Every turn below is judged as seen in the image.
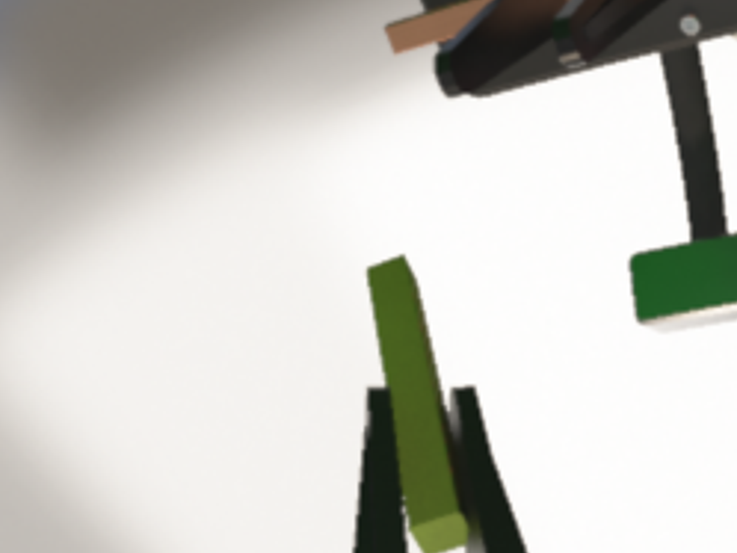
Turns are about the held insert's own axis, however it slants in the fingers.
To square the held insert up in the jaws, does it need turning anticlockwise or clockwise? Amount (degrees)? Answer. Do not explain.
clockwise, 23.0°
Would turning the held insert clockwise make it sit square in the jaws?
yes
